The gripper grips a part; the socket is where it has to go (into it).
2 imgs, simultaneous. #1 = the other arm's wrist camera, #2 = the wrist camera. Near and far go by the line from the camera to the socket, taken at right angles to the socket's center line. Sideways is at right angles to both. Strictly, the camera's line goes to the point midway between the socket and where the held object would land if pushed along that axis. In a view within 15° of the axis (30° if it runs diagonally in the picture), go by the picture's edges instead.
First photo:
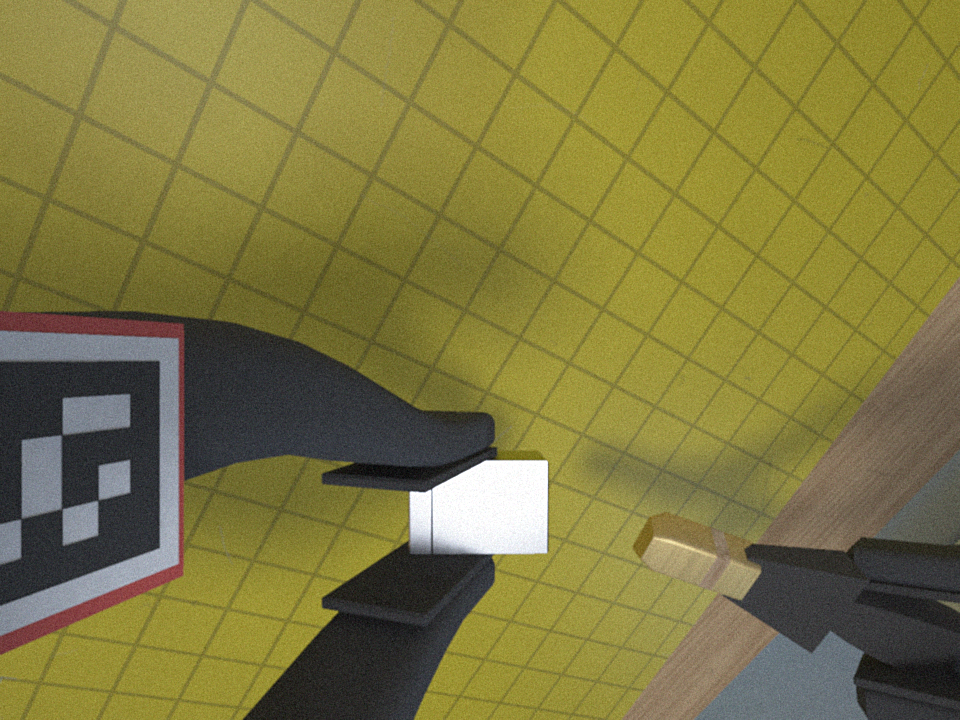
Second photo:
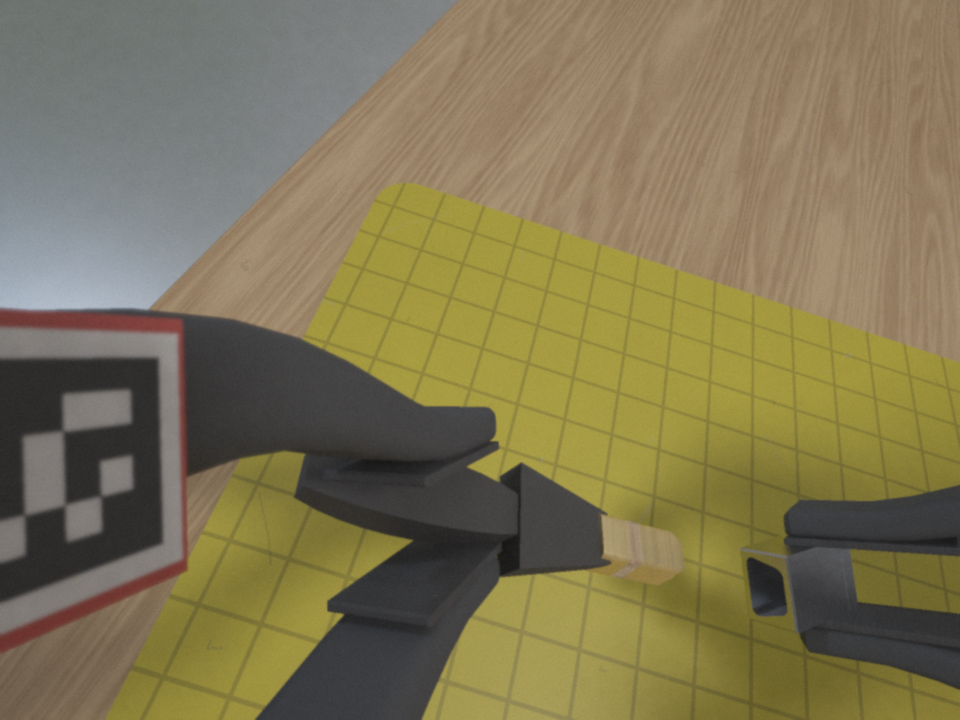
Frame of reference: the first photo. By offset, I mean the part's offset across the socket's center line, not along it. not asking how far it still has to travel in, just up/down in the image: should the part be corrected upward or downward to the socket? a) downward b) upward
b

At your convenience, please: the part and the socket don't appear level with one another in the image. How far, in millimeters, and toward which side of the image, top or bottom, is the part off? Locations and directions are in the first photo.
Toward the bottom, 8.2 mm

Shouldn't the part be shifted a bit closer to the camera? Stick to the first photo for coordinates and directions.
Yes

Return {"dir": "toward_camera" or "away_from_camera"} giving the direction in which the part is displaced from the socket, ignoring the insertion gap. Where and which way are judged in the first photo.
{"dir": "away_from_camera"}

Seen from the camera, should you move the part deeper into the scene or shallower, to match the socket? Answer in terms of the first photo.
Shallower

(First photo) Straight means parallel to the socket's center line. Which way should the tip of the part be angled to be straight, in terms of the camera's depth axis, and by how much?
Away from the camera, 10°

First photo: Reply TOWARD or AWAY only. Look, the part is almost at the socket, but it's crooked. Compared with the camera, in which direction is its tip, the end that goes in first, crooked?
TOWARD

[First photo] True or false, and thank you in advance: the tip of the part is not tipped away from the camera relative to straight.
True

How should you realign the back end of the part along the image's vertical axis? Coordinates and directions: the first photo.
Tilt it up
